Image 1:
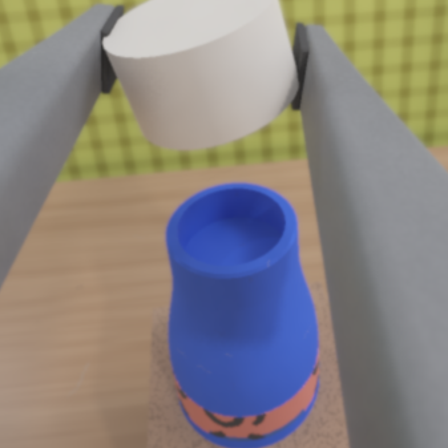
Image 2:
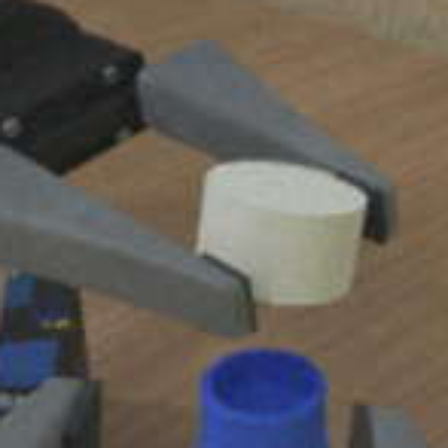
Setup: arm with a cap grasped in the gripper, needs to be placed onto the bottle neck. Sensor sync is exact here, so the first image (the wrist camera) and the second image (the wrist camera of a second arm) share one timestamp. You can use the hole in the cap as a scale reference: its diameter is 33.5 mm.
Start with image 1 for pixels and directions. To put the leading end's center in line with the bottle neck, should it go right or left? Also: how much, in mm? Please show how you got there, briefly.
Leading end at [219, 98], bottle neck at [231, 223]
Gap along the axis ≈ 33.3 mm
Pushed straight on, it lands at [232, 214]
Its miss has a component of 1.6 px right
Scale that way ≈ 4.1 px/mm
Offset = 1.6 / 4.1 = 0.4 mm
=> Left, 0.4 mm
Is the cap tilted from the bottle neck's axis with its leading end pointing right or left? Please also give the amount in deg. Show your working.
Leading end at [219, 98]
20 mm back along its center line: [191, 18]
If it were straight, that would be at [209, 14]
The difference has a component of 19.2 px left
At about 4.9 px/mm, that's 19.2 / 4.9 = 3.9 mm
Its rear end leans asin(3.9 / 20) = 11° that way, so its leading end points right
=> Right, 11°
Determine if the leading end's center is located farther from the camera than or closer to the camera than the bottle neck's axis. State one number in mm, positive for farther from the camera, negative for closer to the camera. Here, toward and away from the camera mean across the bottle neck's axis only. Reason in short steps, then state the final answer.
Image 1: leading end at [219, 98], bottle neck at [231, 223]
Image 2: leading end at [272, 272], bottle neck at [263, 382]
Let g be the gap along the axis, d the offset away from image 1's camera, and s the offset to the right in image 1
s ≈ 0.4 mm
In image 1 it looks 26.7 mm out along the axis: 0.74 g + 0.68 d = 26.7
In image 2 it looks 25.5 mm out along the axis: 0.81 g - 0.39 d - 0.44 s = 25.5
Solving: g = 33.2 mm, d = 3.1 mm
=> 3.1
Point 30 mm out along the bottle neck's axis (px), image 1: [219, 119]
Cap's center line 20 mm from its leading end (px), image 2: [285, 192]
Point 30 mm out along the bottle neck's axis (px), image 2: [263, 279]
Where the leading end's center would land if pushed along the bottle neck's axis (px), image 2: [272, 388]
